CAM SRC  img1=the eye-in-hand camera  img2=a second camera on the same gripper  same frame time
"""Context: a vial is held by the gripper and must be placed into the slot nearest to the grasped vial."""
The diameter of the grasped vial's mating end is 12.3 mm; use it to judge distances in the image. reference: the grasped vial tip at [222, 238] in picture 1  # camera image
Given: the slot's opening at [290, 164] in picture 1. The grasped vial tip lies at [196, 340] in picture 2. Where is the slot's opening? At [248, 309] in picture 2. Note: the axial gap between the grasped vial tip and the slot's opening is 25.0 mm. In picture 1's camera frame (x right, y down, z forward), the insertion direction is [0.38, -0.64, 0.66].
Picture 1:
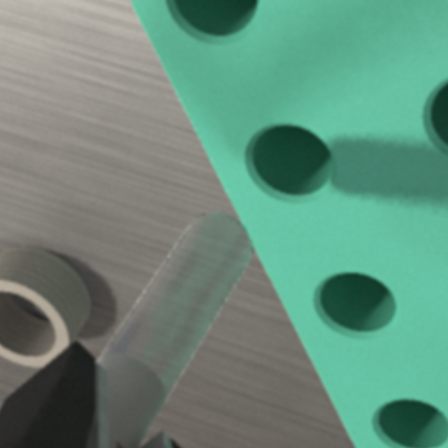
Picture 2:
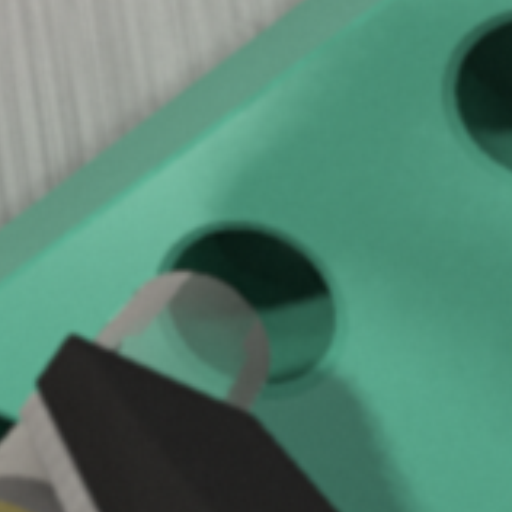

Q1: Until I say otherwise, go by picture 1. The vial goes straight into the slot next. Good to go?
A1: No. Tilt the vial's rear end 3.4 degrees right and 3.0 degrees toward the camera, pivoting on its leading end. Move the vial 4.8 mm right and 2.2 mm toward the camera. Then guide it straight in.
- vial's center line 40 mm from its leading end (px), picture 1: [122, 394]
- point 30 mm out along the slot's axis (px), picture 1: [243, 259]
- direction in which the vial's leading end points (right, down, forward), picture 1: [0.45, -0.65, 0.62]
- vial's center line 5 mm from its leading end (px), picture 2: [185, 356]
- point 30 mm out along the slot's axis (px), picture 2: [212, 421]
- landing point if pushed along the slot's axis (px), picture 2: [228, 257]
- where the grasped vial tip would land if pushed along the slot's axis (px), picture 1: [263, 161]
